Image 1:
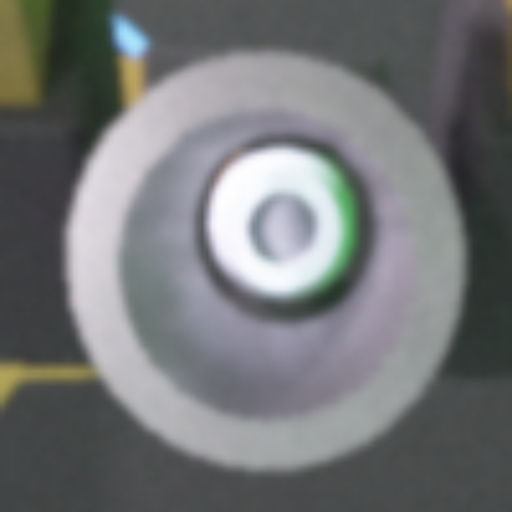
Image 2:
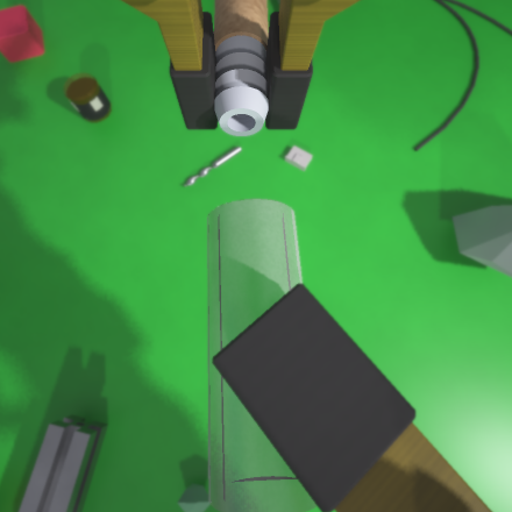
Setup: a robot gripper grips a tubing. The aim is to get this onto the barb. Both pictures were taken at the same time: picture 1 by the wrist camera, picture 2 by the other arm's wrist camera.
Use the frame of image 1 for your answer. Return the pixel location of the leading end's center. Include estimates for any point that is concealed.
(285, 230)
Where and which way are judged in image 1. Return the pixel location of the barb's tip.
(282, 230)
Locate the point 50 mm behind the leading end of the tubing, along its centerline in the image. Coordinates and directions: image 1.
(268, 266)
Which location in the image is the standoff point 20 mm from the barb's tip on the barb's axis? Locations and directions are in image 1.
(283, 248)
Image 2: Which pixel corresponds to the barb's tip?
(241, 123)
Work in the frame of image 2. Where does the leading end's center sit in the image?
(250, 217)
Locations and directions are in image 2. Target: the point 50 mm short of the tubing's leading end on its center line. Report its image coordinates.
(265, 468)
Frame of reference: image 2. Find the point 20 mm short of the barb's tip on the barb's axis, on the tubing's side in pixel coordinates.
(241, 190)
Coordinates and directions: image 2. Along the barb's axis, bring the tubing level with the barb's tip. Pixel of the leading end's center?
(249, 123)
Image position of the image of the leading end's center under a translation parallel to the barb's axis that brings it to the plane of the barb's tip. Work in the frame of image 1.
(284, 208)
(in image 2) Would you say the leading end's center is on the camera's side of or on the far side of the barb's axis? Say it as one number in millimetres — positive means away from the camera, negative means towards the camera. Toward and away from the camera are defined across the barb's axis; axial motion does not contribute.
0
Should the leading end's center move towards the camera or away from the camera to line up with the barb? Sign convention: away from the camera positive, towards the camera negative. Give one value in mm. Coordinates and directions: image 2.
0
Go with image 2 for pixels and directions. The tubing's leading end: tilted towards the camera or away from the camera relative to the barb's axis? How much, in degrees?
away, 1 degree
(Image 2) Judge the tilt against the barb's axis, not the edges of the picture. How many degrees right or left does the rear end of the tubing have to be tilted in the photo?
2° left.
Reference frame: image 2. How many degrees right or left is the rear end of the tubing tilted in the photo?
2° right.
